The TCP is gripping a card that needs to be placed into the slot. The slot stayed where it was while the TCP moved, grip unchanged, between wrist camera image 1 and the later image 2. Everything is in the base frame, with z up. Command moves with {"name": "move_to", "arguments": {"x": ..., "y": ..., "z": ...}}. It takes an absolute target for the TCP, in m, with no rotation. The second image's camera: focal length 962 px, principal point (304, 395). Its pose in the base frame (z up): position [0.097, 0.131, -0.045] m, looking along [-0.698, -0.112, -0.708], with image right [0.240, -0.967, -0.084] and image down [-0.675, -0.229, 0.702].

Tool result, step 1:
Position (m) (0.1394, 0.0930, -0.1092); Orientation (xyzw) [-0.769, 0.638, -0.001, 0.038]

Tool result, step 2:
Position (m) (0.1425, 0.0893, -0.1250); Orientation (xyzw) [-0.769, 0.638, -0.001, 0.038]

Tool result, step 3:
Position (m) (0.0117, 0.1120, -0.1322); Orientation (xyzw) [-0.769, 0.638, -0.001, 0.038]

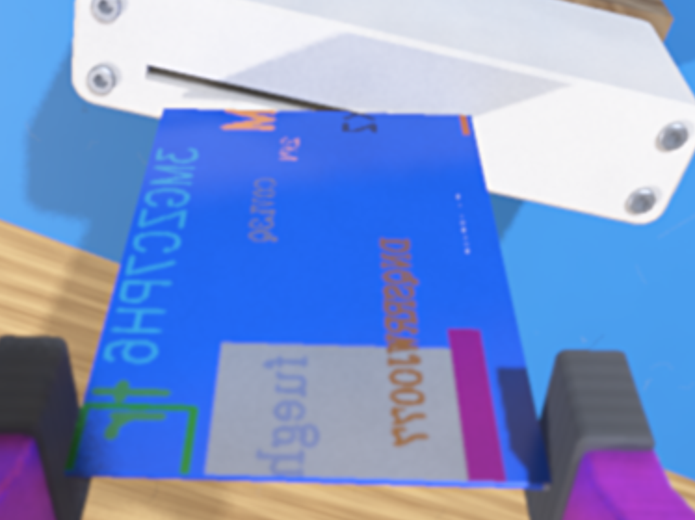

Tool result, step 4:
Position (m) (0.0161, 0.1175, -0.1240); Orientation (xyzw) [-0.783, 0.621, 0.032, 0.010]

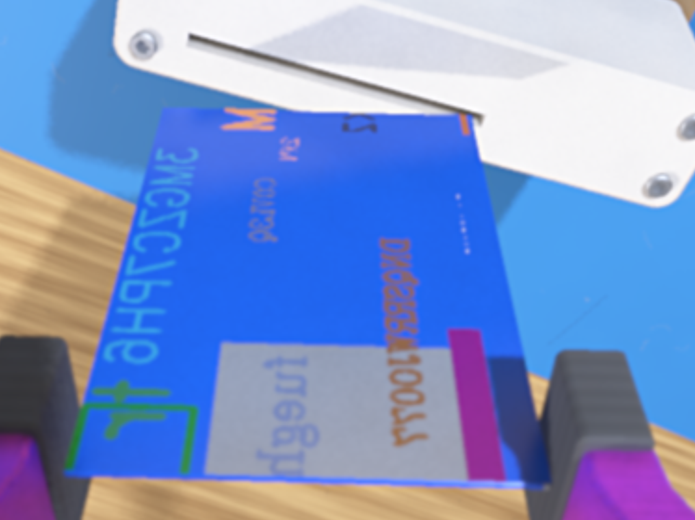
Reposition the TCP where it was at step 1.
{"name": "move_to", "arguments": {"x": 0.1394, "y": 0.0930, "z": -0.1092}}
